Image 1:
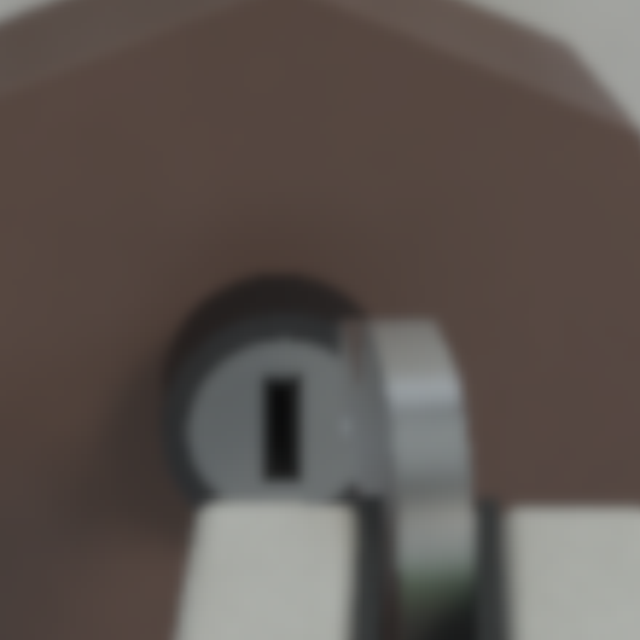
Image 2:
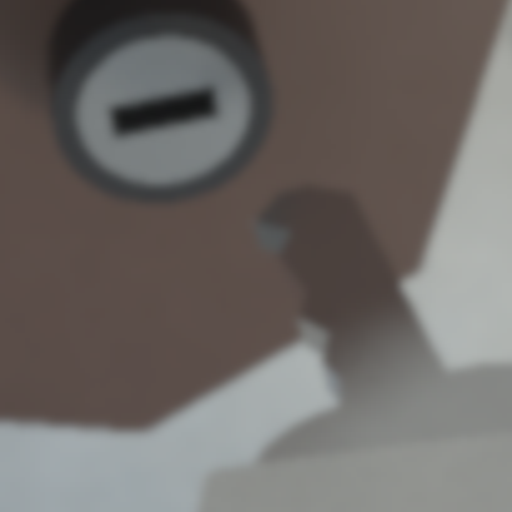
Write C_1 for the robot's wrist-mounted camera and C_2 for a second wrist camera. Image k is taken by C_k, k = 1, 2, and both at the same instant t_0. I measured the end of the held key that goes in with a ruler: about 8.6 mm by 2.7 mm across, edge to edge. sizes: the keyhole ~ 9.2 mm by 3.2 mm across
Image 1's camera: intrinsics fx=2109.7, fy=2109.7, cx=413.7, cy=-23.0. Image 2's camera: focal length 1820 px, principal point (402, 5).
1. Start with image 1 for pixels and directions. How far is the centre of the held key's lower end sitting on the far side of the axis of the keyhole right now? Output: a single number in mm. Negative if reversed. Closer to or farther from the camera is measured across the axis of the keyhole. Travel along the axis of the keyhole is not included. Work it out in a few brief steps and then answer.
Image 1: tip at (357, 366), keyhole at (282, 428)
Image 2: tip at (295, 202), keyhole at (164, 111)
Let g be the gap along the axis, d the offset away from image 1's camera, and s the offset to the right in image 1
s ≈ 6.5 mm
In image 1 it looks -3.7 mm out along the axis: 0.39 g + 0.92 d - 0.05 s = -3.7
In image 2 it looks 9.4 mm out along the axis: 0.51 g + 0.18 d + 0.84 s = 9.4
Solving: g = 10.6 mm, d = -8.2 mm
So: -8.2
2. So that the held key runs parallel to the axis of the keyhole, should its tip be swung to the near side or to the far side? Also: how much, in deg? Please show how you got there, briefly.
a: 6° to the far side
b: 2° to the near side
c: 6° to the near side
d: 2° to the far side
If it were straight, the held key would be seen about 22° from end-on
It's seen about 16° from end-on
Its back end leans 22 - 16 = 6° to the near side, so its tip points to the far side
So: c
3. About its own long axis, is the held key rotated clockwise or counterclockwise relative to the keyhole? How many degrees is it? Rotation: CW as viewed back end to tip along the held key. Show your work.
Across its tip, its midline runs from (339, 367) to (375, 366)
Matched to the keyhole, that would run from (339, 366) to (375, 366)
So it's rolled about 2° counterclockwise
So: Counterclockwise, 2°
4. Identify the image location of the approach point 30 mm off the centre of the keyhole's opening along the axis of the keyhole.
(304, 609)
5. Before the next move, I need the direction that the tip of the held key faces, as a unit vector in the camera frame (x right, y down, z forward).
[-0.10, -0.09, 0.99]
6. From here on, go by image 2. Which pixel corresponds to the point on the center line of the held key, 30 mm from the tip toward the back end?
(401, 425)
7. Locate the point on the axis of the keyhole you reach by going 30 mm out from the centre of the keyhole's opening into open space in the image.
(202, 320)
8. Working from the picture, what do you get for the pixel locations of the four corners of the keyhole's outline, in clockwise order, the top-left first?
(107, 106), (213, 85), (220, 116), (114, 138)
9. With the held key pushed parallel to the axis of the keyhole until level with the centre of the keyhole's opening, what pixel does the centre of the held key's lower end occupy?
(277, 136)
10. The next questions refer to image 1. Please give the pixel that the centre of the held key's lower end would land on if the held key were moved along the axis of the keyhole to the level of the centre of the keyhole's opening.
(346, 317)
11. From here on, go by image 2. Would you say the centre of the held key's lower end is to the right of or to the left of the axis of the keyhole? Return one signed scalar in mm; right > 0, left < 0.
9.0
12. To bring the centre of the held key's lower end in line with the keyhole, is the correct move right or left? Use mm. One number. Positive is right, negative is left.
-9.0
